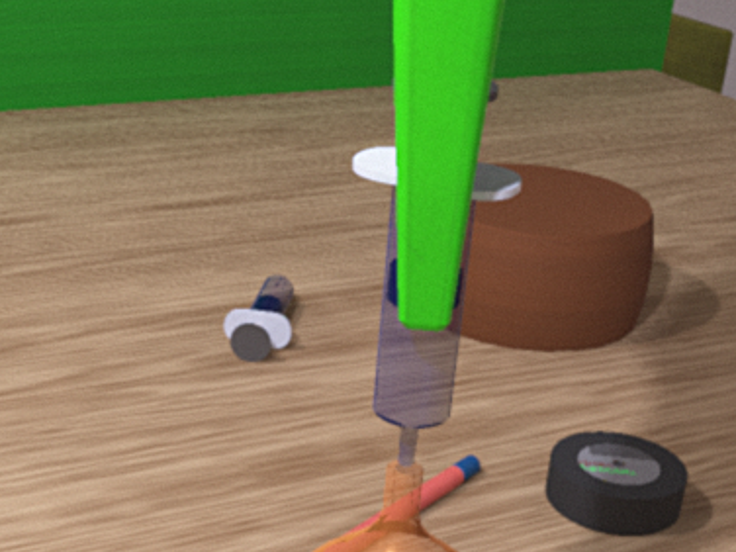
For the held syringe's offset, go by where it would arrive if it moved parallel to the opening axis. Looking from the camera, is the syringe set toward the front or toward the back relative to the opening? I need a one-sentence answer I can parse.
It is set toward the front.

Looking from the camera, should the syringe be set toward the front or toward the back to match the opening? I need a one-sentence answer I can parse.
It should be set toward the back.

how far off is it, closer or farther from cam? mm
closer, 4.4 mm
